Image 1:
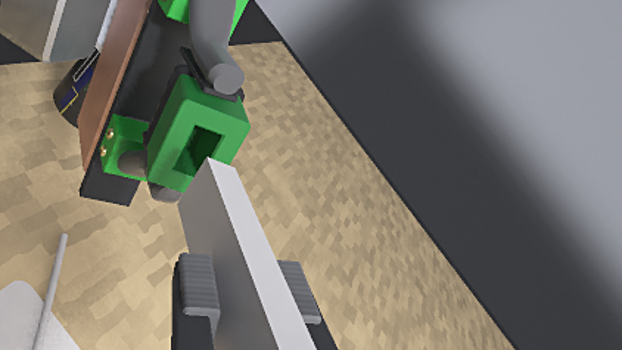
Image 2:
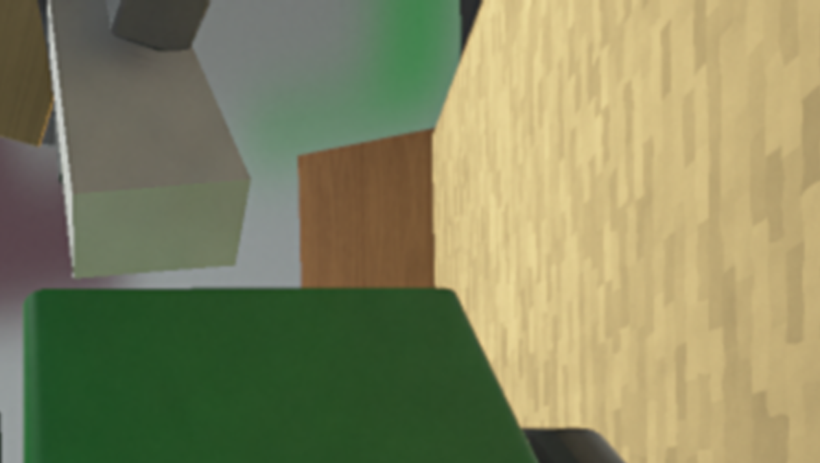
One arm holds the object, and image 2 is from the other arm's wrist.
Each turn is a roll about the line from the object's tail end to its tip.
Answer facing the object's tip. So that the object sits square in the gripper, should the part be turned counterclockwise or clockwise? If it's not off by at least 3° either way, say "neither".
clockwise

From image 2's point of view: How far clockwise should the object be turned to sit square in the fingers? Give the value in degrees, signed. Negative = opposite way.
20.7

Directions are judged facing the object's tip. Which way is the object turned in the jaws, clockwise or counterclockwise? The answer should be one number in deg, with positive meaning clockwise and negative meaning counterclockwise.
-20.7
